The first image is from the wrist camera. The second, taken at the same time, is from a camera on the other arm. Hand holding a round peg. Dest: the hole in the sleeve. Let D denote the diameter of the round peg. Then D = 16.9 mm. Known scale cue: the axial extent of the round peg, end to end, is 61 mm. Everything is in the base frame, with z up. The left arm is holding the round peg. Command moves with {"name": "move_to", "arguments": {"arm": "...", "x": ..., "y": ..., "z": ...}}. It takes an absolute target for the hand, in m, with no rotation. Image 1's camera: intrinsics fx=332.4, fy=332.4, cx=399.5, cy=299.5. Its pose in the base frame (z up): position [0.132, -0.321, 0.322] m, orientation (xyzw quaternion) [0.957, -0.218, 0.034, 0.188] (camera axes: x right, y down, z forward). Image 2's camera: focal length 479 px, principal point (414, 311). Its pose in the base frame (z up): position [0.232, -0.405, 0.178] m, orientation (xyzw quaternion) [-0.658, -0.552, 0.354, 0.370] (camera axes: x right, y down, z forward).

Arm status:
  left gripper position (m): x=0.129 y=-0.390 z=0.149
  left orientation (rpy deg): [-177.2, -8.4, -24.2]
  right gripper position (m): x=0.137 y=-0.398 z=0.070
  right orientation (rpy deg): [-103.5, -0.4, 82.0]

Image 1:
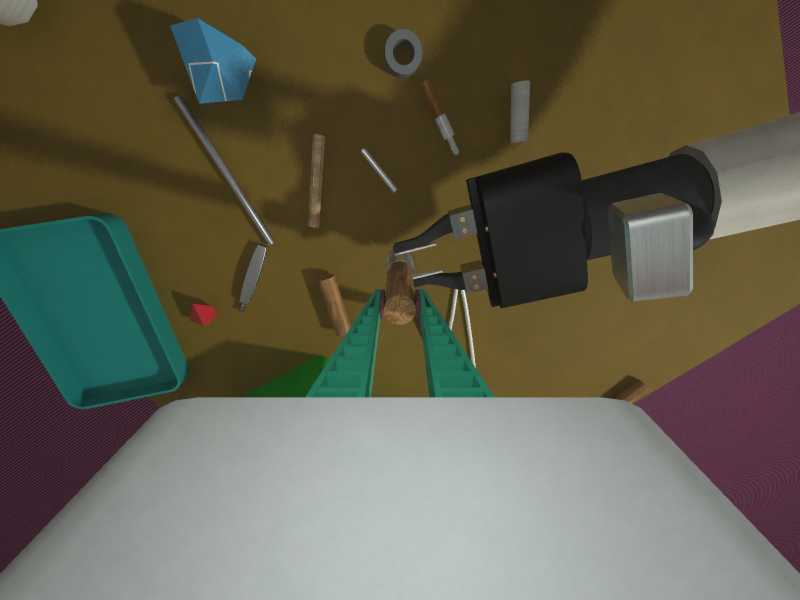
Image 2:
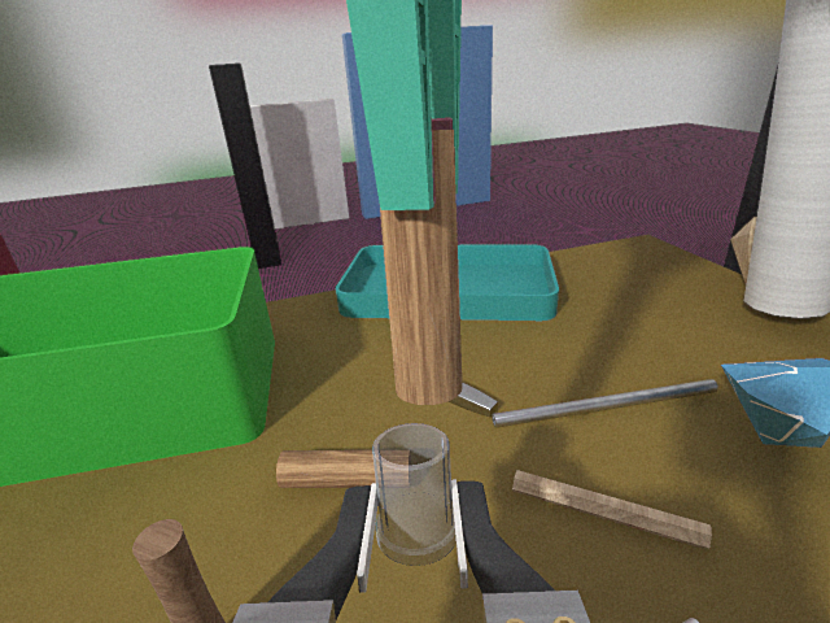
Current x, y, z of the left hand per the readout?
x=0.129 y=-0.390 z=0.149
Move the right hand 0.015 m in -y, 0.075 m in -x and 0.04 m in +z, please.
{"name": "move_to", "arguments": {"arm": "right", "x": 0.062, "y": -0.413, "z": 0.110}}
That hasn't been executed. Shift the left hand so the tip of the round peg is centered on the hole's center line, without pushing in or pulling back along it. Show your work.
Now at x=0.129 y=-0.390 z=0.149
Move by x=-0.002 y=-0.006 z=0.000
x: 0.129 - 0.002 = 0.127
y: -0.390 - 0.006 = -0.396
z: 0.149 + 0.000 = 0.149
Answer: {"name": "move_to", "arguments": {"arm": "left", "x": 0.127, "y": -0.396, "z": 0.149}}
